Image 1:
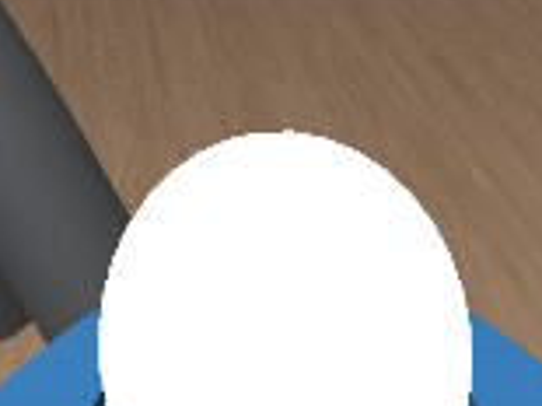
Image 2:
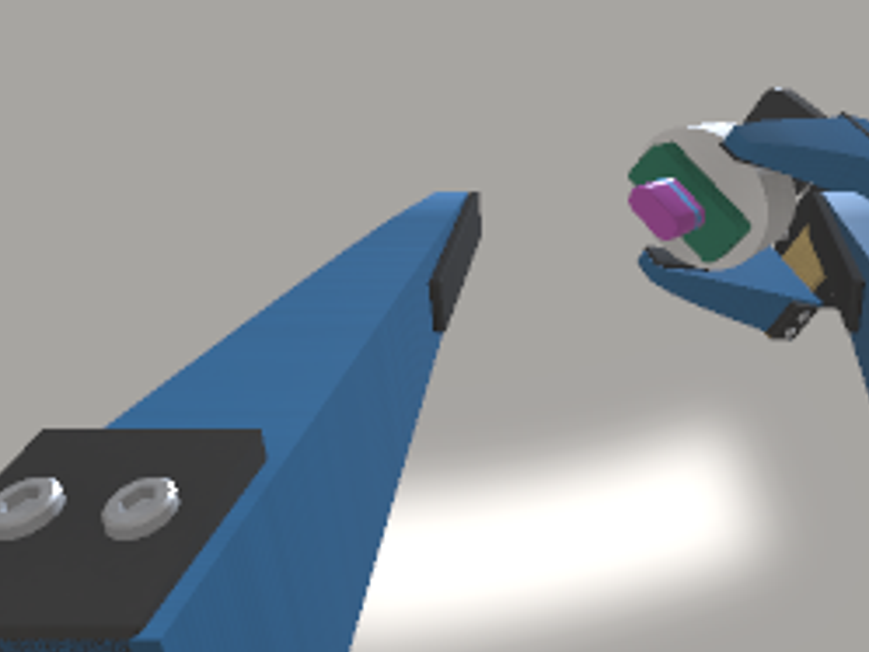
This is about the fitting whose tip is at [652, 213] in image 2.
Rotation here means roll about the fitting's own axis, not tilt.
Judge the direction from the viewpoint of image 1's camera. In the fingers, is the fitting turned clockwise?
no
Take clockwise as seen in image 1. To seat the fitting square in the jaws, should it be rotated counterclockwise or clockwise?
clockwise
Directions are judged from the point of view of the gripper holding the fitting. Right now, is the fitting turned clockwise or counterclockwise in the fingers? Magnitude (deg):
7 deg counterclockwise
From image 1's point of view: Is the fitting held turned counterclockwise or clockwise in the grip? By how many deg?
7 deg counterclockwise
